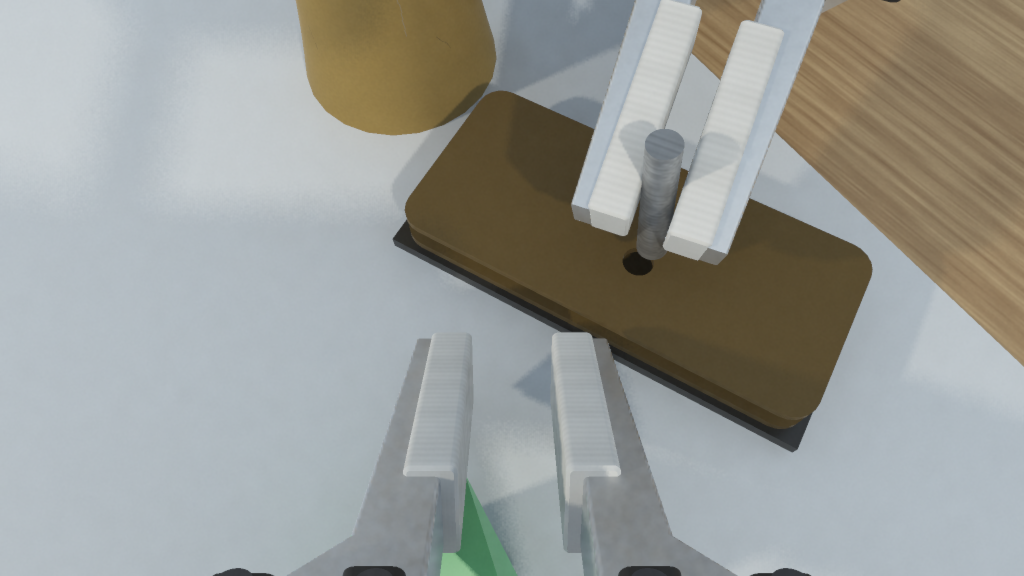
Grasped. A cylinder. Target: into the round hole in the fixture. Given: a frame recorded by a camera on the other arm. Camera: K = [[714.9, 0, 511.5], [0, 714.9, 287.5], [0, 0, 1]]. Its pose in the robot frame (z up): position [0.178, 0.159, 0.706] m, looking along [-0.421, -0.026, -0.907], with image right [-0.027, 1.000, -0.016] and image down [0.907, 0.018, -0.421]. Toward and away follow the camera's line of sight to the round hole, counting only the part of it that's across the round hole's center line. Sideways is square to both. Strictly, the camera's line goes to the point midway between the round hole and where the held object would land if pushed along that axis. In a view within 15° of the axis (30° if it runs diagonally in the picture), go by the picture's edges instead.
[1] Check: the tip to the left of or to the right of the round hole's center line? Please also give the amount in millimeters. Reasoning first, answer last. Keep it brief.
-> Tip at (652, 246), round hole at (638, 261)
Gap along the axis ≈ 7.9 mm
Pushed straight in, it lands at (646, 264)
Its miss has a component of 8.3 px to the right
Scale that way ≈ 4.9 px/mm
Offset = 8.3 / 4.9 = 1.7 mm
So: 1.7 mm right
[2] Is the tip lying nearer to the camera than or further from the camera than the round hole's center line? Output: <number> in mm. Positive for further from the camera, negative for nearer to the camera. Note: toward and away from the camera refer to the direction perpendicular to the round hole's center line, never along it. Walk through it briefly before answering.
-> Tip at (652, 246), round hole at (638, 261)
Gap along the axis ≈ 7.9 mm
Pushed straight in, it lands at (646, 264)
Its miss has a component of 0.5 px nearer to the camera
Scale that way ≈ 4.27 px/mm
Offset = 0.5 / 4.27 = 0.1 mm
So: -0.1
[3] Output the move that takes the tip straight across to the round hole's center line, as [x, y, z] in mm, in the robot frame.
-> [-0.7, -1.6, 0.0]
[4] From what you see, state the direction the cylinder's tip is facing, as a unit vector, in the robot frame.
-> [0.04, 0.10, -0.99]
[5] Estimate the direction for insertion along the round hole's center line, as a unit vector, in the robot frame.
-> [0.00, 0.00, -1.00]
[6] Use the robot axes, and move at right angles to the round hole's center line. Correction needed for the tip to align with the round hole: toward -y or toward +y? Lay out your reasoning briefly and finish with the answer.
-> Move to the right ≈ -1.7 mm, along [0.32, 0.95, 0.00]
Move further from the camera ≈ 0.1 mm, along [-0.95, 0.32, 0.00]
y: -1.7 × 0.95 + 0.1 × 0.32 = -1.6 mm
So: -y
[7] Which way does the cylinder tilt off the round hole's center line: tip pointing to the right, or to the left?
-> right
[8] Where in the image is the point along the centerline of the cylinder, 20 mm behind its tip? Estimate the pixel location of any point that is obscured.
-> (659, 187)
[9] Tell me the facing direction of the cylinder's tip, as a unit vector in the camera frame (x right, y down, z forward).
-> [0.11, 0.45, 0.88]
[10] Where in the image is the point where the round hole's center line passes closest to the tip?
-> (644, 243)
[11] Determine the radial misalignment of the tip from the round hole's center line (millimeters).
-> 1.7
